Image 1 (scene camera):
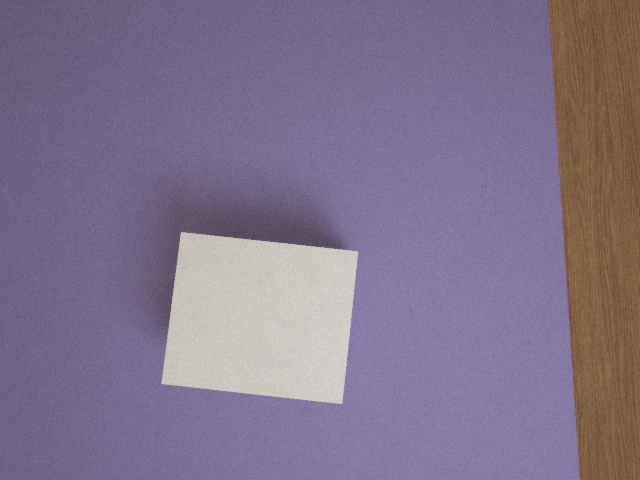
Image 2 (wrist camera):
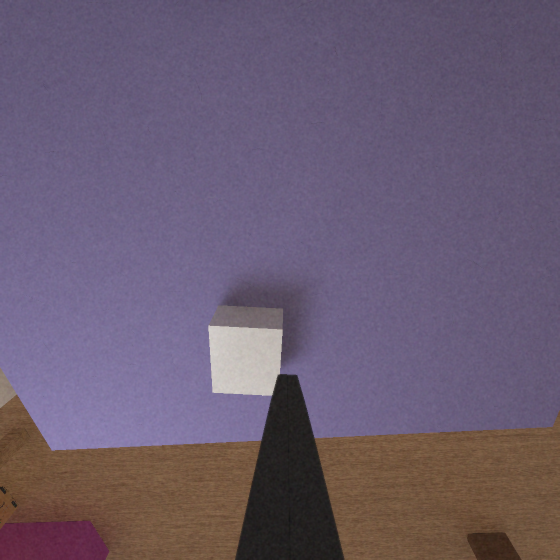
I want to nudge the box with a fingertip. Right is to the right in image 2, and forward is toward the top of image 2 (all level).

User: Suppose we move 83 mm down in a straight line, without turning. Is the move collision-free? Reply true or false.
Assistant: true
